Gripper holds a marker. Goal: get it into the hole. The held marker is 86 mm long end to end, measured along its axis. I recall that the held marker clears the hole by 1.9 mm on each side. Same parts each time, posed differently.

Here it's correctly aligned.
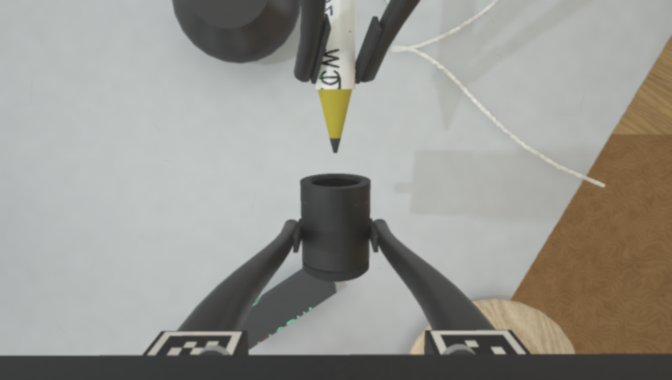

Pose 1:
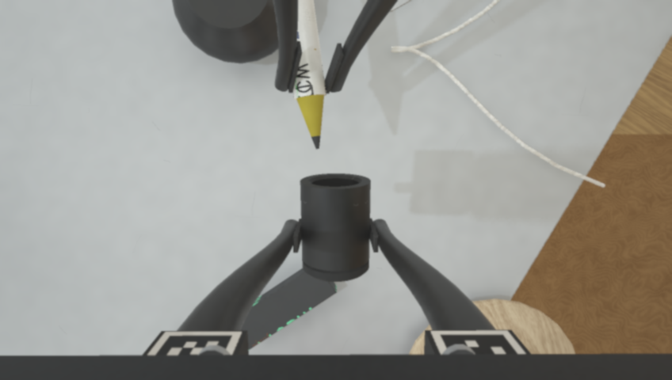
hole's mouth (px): (335, 180)

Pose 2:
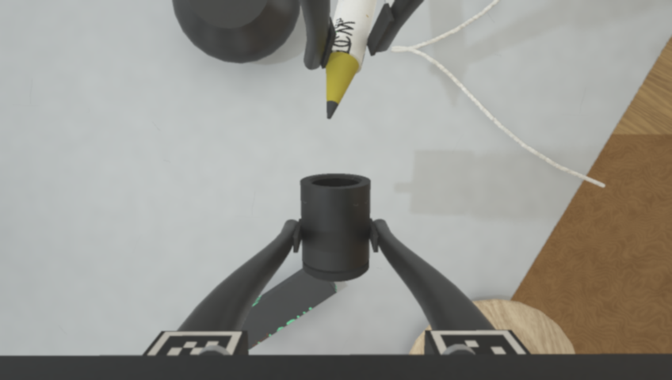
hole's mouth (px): (335, 180)

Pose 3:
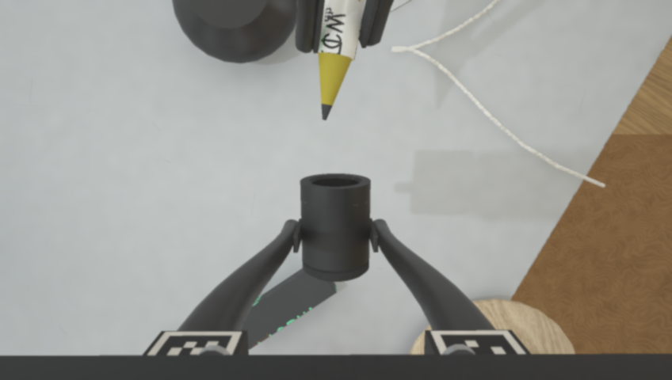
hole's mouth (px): (335, 180)

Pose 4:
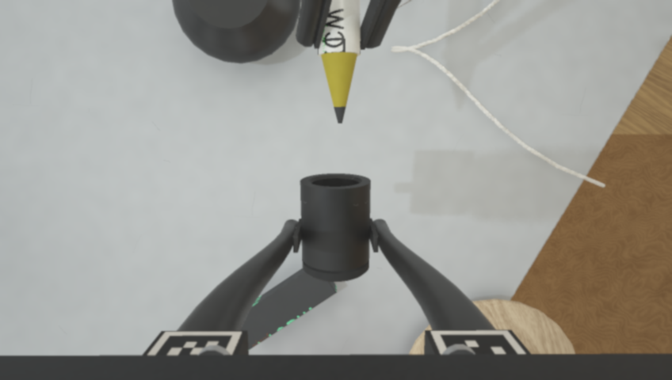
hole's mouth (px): (335, 180)
